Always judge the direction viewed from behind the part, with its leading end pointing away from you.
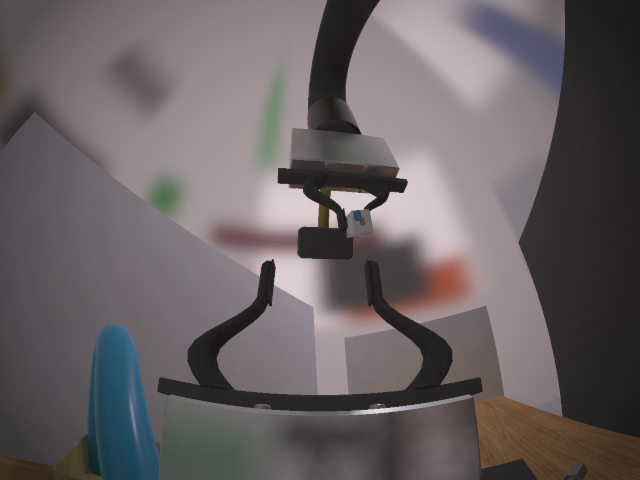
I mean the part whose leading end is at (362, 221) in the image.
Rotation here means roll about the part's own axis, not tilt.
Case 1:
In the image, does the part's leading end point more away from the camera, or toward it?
Toward
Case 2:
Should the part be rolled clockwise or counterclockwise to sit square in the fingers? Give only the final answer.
Counterclockwise
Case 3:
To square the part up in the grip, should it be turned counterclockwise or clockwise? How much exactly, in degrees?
Counterclockwise, 8 degrees
